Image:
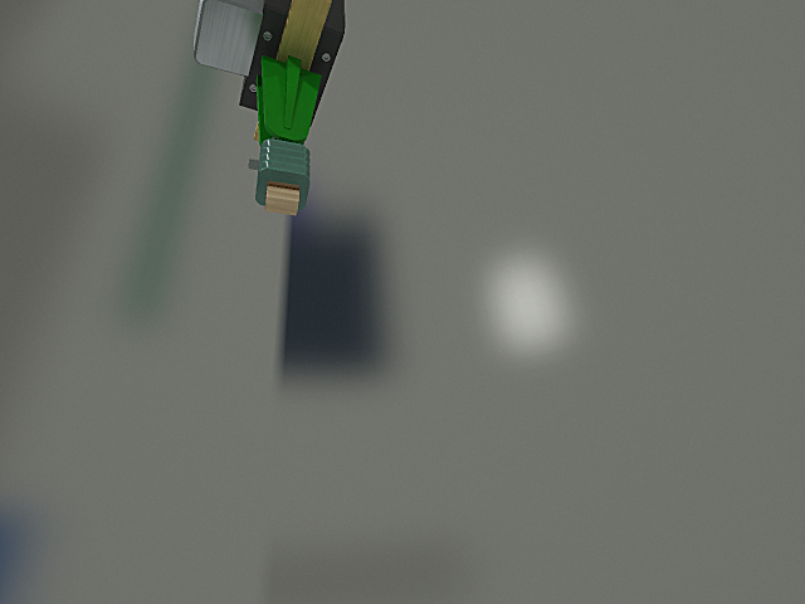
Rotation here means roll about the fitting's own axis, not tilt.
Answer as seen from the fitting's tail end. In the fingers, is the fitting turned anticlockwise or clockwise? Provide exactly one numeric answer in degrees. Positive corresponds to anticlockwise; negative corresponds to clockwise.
-7
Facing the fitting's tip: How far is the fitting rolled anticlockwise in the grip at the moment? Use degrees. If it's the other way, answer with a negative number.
7
